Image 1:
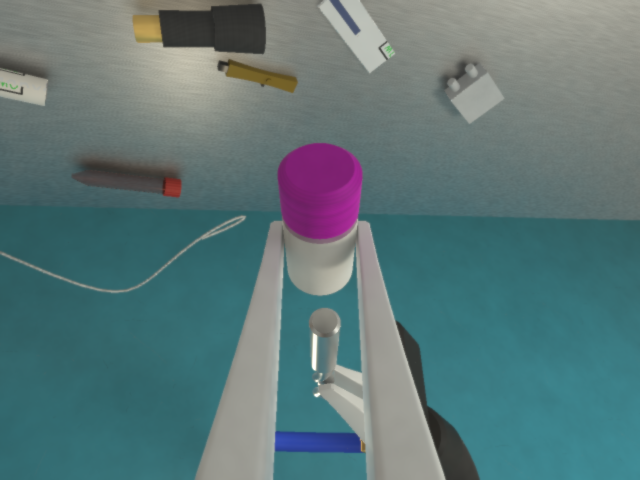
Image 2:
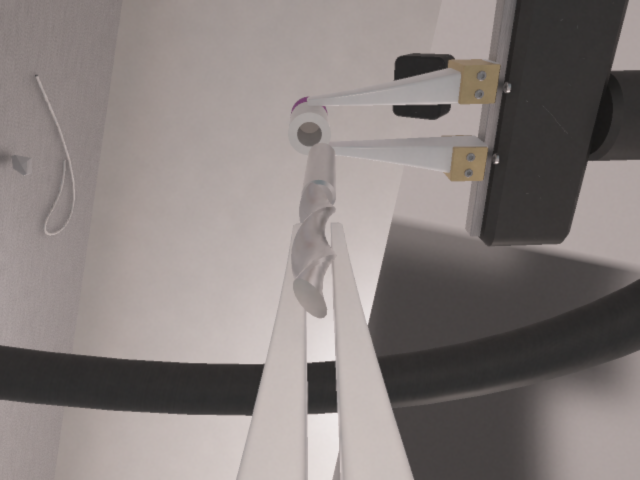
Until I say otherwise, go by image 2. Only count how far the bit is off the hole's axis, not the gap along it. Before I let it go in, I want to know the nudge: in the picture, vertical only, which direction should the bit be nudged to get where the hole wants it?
Up
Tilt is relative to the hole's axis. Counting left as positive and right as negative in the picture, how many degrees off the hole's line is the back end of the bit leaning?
3°
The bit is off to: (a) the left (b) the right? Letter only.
b
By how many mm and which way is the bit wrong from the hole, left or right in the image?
5.0 mm right
